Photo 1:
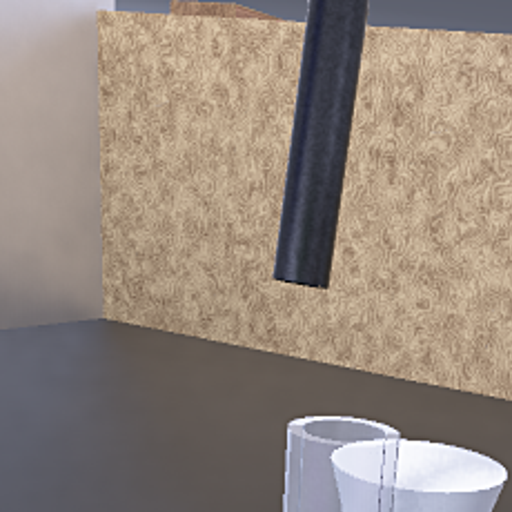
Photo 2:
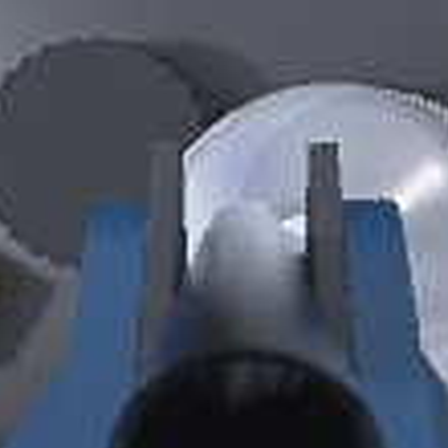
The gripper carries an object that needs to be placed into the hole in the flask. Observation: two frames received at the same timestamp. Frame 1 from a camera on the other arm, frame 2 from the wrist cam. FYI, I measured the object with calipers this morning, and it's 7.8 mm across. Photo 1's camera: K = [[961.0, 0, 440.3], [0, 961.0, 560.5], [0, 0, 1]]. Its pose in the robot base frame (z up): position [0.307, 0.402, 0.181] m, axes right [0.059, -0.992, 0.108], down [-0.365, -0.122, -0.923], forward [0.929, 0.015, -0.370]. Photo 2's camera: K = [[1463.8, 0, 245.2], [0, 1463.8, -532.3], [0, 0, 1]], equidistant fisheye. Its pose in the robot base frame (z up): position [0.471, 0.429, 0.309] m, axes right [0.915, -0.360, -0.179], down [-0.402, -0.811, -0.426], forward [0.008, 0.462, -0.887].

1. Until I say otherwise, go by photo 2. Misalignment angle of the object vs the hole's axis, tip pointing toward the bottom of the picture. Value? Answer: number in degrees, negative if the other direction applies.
1
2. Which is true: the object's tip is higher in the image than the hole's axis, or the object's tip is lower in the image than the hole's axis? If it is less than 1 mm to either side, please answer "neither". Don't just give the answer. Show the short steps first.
Tip at (245, 239), hole at (277, 300)
Gap along the axis ≈ 19.0 mm
Pushed straight in, it lands at (277, 225)
Its miss has a component of 74.8 px toward the top of the picture
Scale that way ≈ 8.8 px/mm
Offset = 74.8 / 8.8 = 8.5 mm
So: higher
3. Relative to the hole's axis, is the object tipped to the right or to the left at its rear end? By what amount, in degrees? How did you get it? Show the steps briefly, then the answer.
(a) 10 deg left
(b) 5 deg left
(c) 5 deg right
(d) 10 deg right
Tip at (245, 239)
50 mm back along its center line: (245, 289)
If it were straight, that would be at (104, 295)
The difference has a component of 138.9 px to the right
At about 15.48 px/mm, that's 138.9 / 15.48 = 9.0 mm
Its rear end leans asin(9.0 / 50) = 10° that way, so its tip points to the left
So: d
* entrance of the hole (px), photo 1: (344, 430)
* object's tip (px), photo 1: (300, 283)
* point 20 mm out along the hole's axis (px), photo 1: (355, 285)
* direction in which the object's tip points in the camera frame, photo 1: [-0.17, 0.96, 0.21]
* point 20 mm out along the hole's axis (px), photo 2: (243, 324)
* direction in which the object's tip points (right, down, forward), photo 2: [0.00, 0.44, 0.90]
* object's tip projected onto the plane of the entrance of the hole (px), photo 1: (293, 418)
